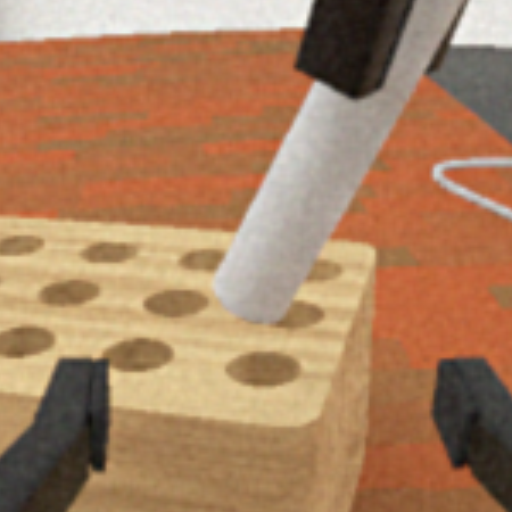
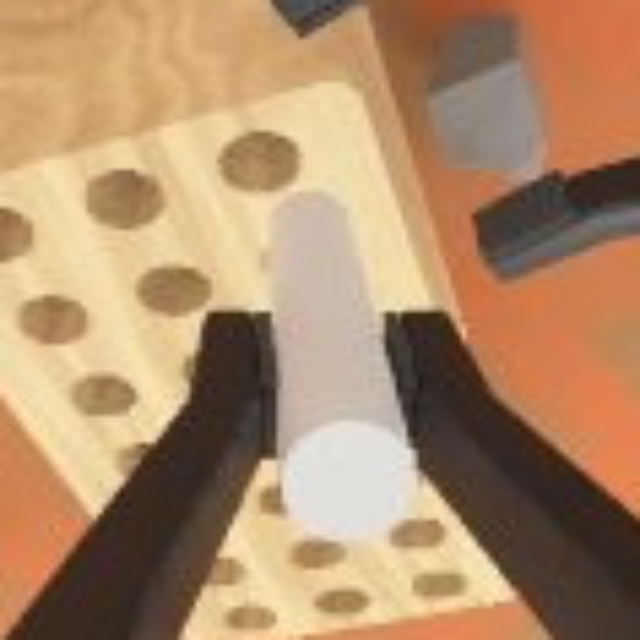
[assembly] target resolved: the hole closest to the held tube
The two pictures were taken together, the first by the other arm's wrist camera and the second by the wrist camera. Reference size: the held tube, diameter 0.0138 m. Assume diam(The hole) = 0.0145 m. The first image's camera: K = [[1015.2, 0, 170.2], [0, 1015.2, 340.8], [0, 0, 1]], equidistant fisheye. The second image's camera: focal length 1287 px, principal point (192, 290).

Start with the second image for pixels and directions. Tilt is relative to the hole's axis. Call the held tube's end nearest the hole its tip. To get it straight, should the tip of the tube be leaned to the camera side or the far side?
Lean it 27.3° to the camera side.

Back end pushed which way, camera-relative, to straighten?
Away from the camera.

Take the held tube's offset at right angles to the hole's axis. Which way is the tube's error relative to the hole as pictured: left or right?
Right
